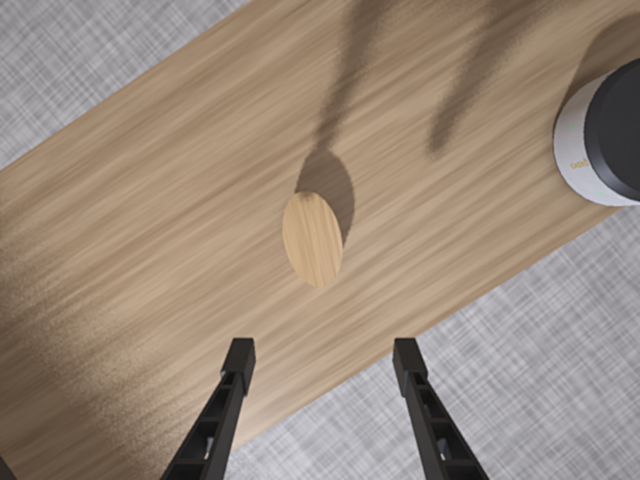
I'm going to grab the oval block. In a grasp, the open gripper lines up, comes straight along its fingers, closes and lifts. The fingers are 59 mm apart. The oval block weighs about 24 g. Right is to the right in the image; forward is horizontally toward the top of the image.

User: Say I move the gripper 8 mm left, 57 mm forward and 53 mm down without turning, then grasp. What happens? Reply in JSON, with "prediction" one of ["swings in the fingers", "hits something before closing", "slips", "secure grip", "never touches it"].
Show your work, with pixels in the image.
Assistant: Open fingertips: [258, 218] and [360, 218]
Their height above the table: 35 mm
Way in: clear.
Between the pads: nothing. They close 9 mm short of it.
Answer: {"prediction": "never touches it"}
